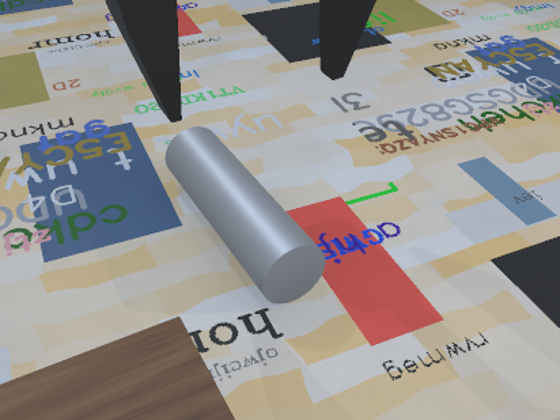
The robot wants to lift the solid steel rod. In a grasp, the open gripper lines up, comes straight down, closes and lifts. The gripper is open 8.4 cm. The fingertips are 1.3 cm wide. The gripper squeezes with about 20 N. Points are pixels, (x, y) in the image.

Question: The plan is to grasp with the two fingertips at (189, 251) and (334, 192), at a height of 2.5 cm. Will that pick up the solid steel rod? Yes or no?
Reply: No
